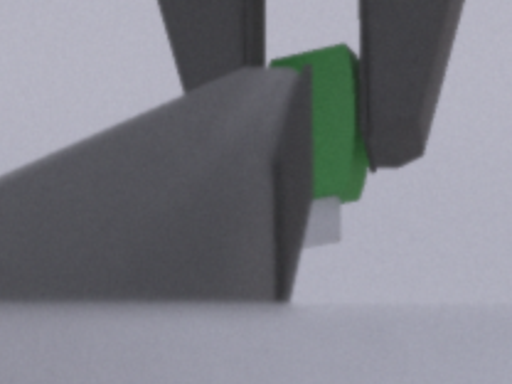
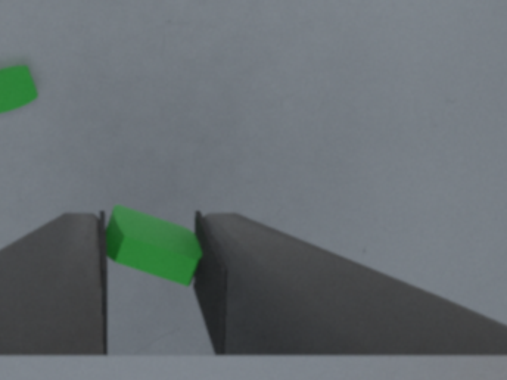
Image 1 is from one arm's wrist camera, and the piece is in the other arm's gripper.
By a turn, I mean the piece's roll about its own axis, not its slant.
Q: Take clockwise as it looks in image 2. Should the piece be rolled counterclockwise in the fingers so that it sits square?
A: Yes
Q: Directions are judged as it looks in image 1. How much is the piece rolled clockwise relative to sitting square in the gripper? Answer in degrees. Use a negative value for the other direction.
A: -19
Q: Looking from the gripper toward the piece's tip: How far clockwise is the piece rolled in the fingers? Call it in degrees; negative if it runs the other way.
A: +19
